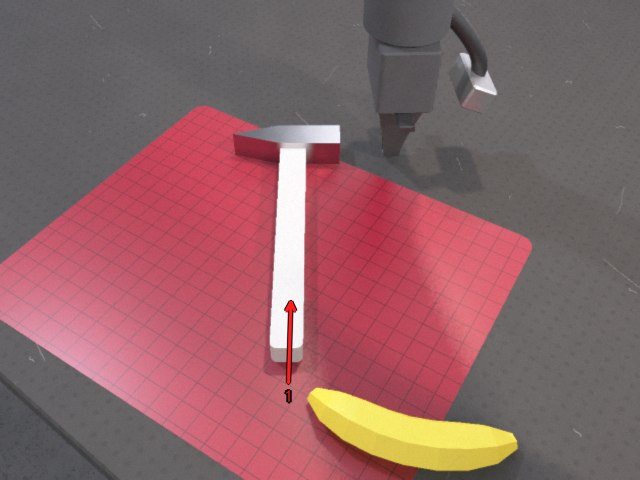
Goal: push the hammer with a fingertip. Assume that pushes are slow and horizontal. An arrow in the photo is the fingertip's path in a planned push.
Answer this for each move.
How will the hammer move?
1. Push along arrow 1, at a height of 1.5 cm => It slides along with almost no turn.
